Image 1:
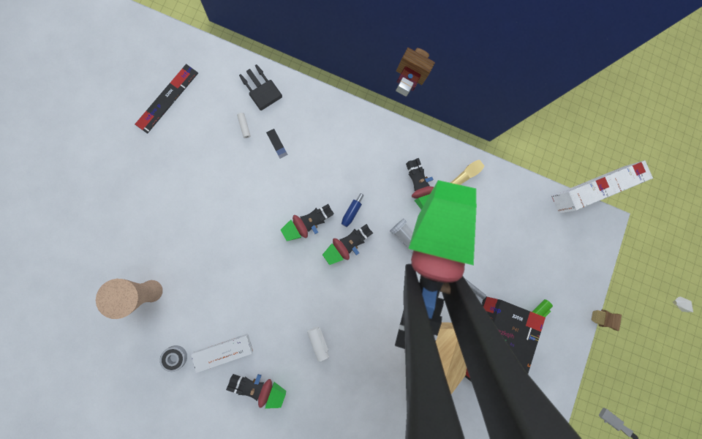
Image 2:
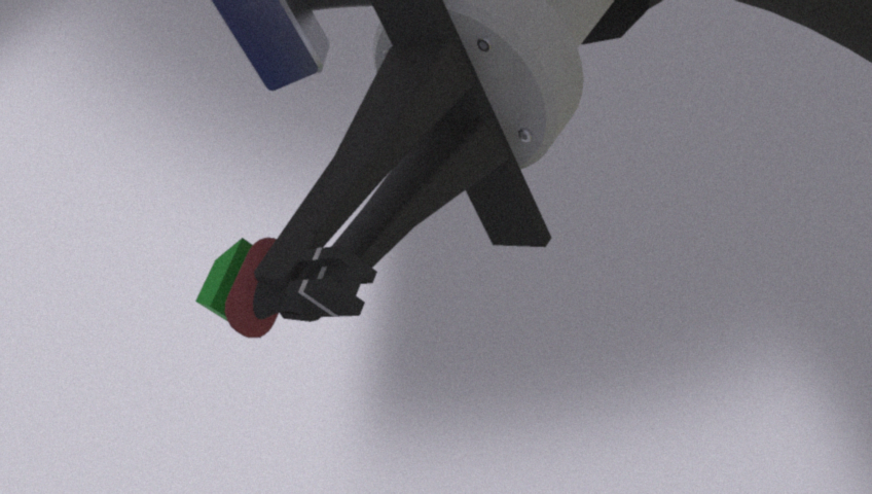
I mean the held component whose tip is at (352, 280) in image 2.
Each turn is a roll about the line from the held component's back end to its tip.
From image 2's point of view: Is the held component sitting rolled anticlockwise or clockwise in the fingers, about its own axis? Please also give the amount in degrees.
Anticlockwise, 18°
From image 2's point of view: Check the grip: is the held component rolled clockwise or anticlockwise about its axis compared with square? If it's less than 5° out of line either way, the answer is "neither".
Anticlockwise
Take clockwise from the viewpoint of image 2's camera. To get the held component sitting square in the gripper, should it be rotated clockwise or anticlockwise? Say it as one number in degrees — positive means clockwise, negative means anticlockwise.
18
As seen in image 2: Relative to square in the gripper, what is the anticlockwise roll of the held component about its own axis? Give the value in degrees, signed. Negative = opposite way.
18
